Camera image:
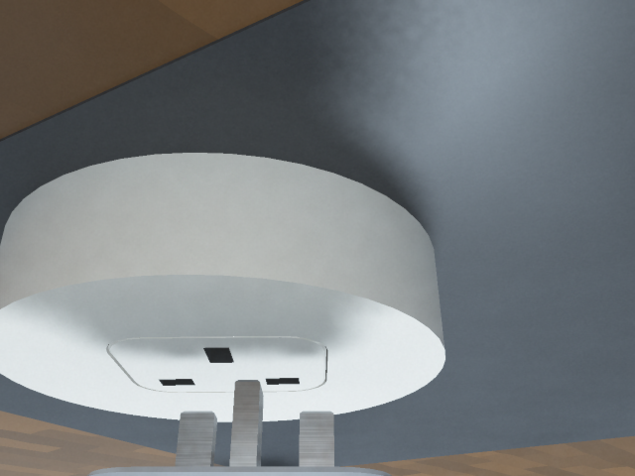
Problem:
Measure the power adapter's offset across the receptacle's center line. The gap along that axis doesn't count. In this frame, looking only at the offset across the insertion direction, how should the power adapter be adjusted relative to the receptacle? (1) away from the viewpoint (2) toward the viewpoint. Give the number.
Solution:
1
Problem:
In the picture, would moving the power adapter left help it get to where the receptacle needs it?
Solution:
Yes
